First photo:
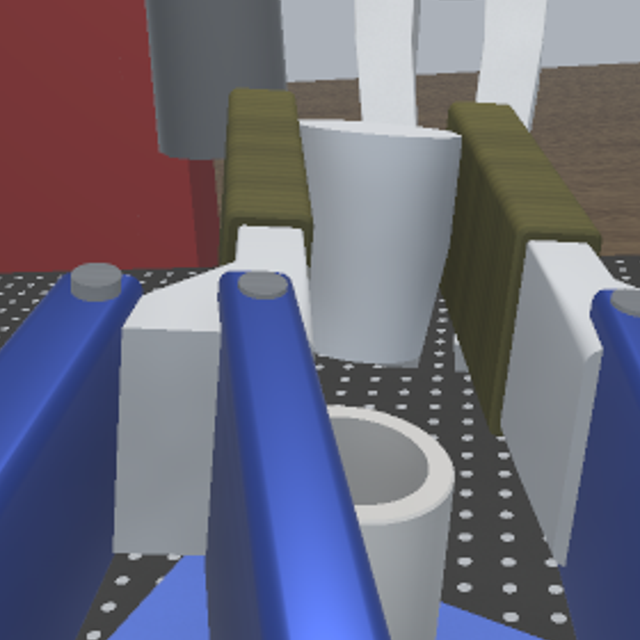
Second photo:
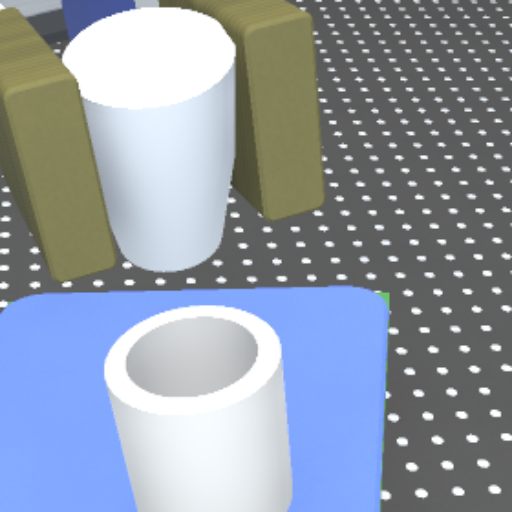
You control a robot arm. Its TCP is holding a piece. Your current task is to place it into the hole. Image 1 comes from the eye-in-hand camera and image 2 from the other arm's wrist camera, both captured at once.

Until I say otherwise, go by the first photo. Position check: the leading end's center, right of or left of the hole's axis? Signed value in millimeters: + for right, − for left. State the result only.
-0.1
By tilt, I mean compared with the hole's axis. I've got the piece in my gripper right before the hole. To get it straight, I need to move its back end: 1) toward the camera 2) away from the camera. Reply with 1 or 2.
1
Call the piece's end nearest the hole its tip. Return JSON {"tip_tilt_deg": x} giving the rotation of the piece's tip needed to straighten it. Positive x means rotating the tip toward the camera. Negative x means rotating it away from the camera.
{"tip_tilt_deg": -11}
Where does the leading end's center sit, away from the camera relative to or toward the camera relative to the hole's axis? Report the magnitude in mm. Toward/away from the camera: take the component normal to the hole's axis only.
toward, 4.7 mm
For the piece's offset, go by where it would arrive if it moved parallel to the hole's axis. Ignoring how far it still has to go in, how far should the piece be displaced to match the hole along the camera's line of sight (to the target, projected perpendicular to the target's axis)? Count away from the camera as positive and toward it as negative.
+4.7 mm
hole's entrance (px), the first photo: [351, 458]
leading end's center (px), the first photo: [361, 345]
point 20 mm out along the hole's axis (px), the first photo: [363, 332]
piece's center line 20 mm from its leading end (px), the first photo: [372, 203]
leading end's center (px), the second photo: [170, 235]
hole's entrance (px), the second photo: [191, 355]
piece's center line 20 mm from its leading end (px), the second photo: [156, 124]
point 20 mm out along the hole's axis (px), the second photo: [174, 251]
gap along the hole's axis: 20.2 mm
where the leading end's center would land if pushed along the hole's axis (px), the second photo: [187, 339]
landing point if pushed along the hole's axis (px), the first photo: [348, 476]
